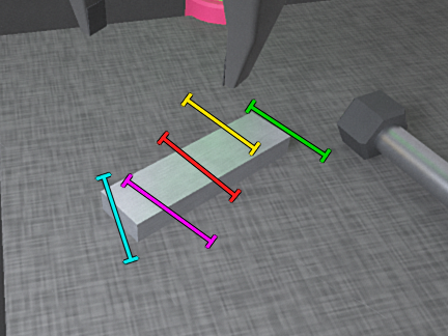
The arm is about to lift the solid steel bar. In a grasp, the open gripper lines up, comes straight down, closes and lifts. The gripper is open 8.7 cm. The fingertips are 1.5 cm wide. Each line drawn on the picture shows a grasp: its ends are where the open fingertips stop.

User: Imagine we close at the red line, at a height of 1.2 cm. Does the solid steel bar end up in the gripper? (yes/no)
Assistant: yes
